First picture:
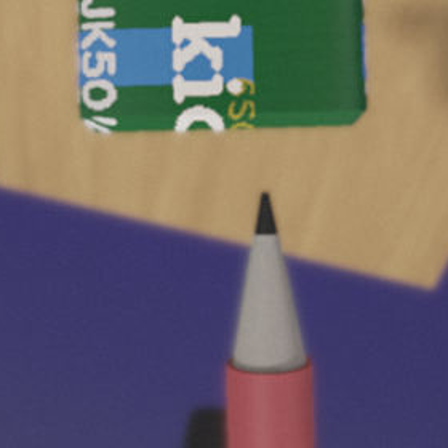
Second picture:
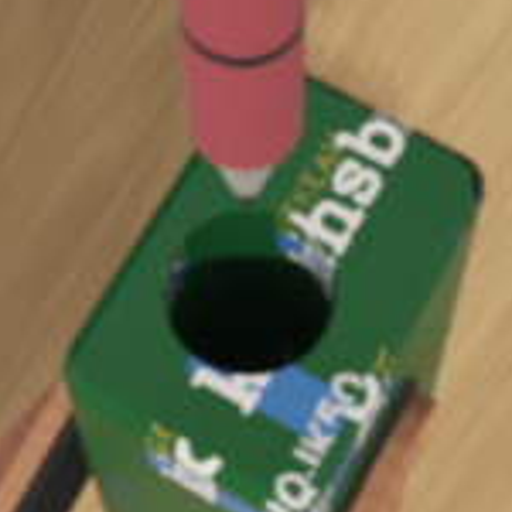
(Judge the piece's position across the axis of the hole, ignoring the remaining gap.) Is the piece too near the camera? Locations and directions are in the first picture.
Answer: No
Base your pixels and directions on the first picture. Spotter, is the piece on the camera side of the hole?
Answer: No
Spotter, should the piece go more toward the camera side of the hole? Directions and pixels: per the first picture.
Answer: Yes
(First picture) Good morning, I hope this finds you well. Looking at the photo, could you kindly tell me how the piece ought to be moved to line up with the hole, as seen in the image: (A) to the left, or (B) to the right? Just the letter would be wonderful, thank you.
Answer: A
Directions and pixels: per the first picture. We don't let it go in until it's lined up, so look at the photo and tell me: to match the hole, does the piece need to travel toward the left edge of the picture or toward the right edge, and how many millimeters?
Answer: Toward the left edge, 2.8 mm
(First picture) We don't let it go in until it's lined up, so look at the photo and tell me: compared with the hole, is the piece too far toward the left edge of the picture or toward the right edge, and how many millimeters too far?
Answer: Toward the right edge, 2.8 mm
